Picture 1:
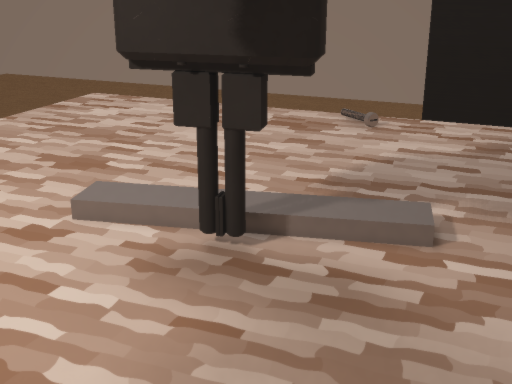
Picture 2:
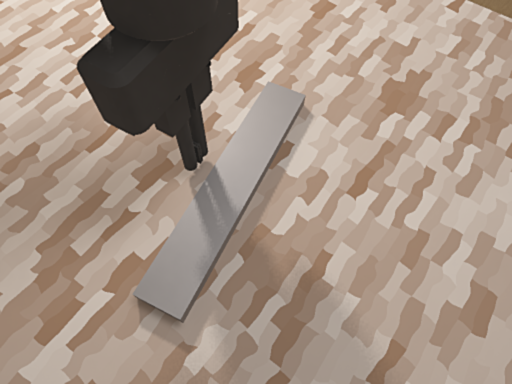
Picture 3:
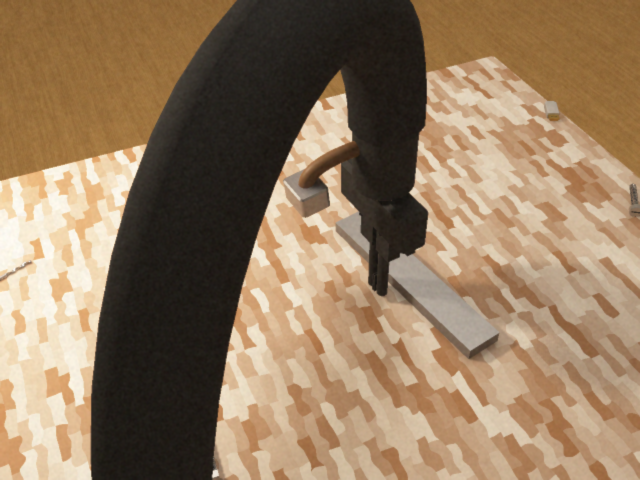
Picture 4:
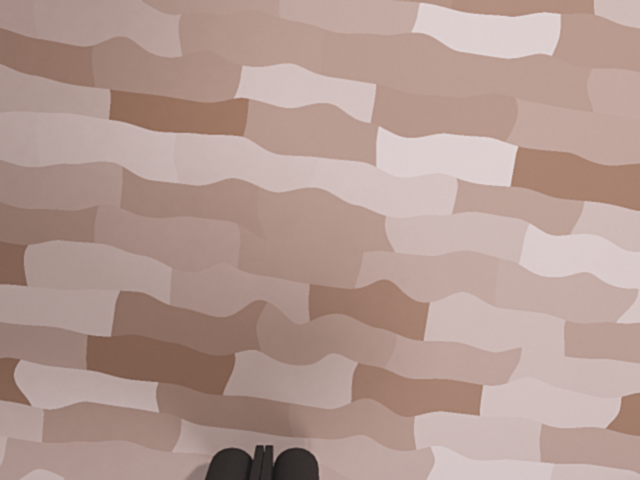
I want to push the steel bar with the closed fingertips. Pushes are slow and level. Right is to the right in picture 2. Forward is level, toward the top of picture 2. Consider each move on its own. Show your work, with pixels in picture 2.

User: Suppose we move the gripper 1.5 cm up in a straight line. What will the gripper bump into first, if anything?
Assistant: Path of the gripper's tip: (196, 159) to (194, 149)
Height above the table: 0.7 cm to 2.2 cm
Nothing is in the way.
Answer: Nothing

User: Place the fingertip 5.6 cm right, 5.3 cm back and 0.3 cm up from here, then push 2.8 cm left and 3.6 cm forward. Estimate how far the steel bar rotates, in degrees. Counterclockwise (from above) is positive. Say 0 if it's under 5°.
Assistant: Center of mass: (232, 184)
Path: (261, 214) to (227, 175)
Looking along the push, its line passes 0.1 cm right of the center of mass.
That leaves almost no lever to turn it.
Answer: 0

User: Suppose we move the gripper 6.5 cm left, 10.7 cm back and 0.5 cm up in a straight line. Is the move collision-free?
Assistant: Path of the gripper's tip: (196, 159) to (94, 279)
Height above the table: 0.7 cm to 1.2 cm
Nothing is in the way.
Answer: Yes.

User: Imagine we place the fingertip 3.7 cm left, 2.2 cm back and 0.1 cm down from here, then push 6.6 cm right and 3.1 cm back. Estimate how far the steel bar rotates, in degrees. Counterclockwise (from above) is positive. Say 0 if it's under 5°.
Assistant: Center of mass: (232, 184)
Path: (150, 181) to (227, 215)
Looking along the push, its line passes 2.8 cm right of the center of mass.
Pushing on the right turns it counterclockwise.
Answer: 17

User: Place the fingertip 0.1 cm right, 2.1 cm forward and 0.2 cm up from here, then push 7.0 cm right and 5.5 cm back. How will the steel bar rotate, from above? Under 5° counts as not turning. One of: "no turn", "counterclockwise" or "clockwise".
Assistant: Center of mass: (232, 184)
Path: (198, 139) to (279, 193)
Looking along the push, its line passes 1.6 cm left of the center of mass.
Pushing on the left turns it clockwise.
Answer: clockwise

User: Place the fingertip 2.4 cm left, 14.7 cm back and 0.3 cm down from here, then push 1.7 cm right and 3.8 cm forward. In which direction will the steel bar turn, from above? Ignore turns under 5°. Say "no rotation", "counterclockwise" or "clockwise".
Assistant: Center of mass: (232, 184)
Path: (146, 339) to (176, 285)
The line of the push goes through the center of mass.
That leaves almost no lever to turn it.
Answer: no rotation
